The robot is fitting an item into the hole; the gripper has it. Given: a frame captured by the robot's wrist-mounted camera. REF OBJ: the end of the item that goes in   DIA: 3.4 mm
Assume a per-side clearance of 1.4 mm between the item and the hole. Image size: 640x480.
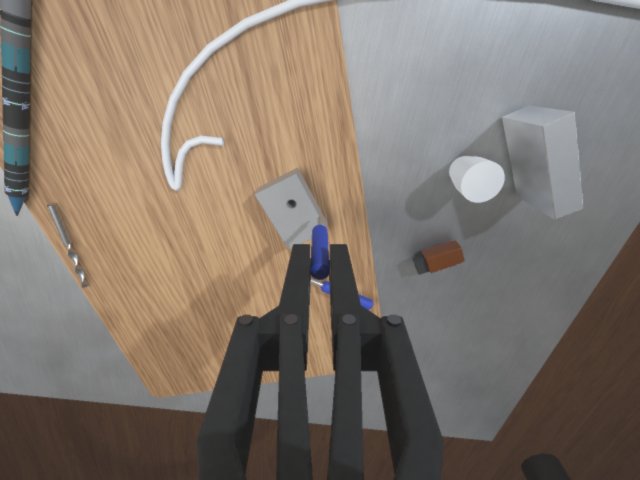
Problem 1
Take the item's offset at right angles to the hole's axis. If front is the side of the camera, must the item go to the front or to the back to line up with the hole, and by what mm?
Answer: To the front, 2.2 mm.
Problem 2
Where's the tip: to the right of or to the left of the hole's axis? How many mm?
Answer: right, 19.3 mm
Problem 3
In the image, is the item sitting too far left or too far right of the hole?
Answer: Right
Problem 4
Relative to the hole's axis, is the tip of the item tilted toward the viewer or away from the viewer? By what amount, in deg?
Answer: toward, 1°
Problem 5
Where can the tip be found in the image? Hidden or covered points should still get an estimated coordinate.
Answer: (319, 215)
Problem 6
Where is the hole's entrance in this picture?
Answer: (291, 204)
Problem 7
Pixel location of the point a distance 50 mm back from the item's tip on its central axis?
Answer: (319, 254)
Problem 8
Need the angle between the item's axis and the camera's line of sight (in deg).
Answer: 23°
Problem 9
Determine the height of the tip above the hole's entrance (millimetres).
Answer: 8.6 mm
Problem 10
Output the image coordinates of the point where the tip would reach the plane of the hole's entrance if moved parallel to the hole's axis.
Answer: (319, 210)
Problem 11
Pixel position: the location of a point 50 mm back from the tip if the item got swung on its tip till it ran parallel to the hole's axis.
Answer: (319, 253)
